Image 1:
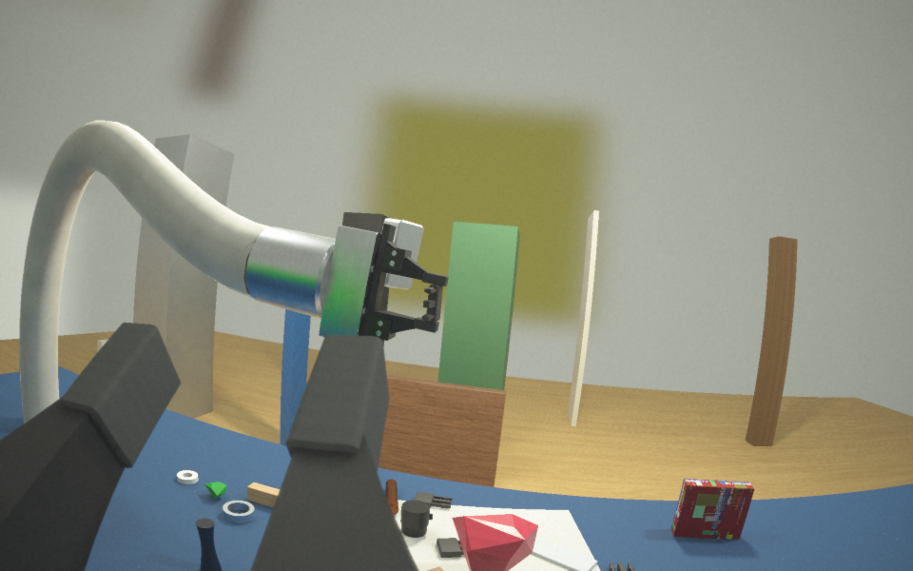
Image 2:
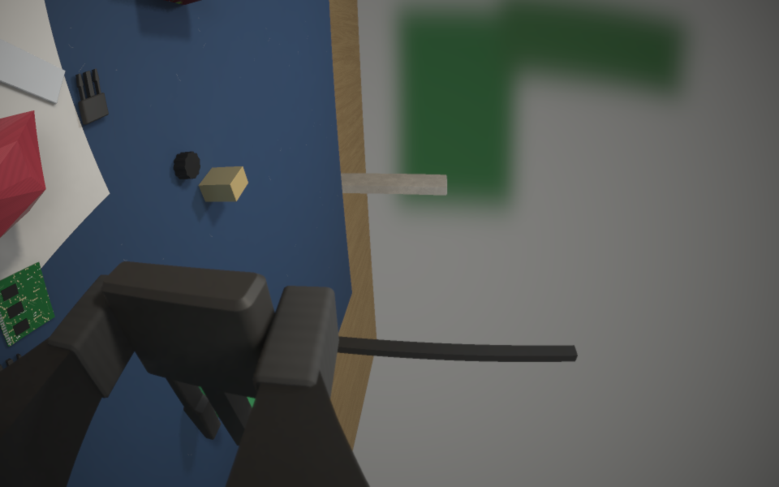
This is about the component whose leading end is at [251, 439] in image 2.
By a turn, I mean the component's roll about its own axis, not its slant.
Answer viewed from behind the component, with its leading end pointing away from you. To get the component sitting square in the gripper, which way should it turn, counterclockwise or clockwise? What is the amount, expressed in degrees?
Counterclockwise, 7°
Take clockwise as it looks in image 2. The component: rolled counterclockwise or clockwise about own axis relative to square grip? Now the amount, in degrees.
Clockwise, 7°
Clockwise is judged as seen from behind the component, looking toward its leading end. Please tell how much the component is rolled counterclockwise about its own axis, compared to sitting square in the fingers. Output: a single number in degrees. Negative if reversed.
-7
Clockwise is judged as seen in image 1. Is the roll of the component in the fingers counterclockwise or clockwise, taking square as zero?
Counterclockwise
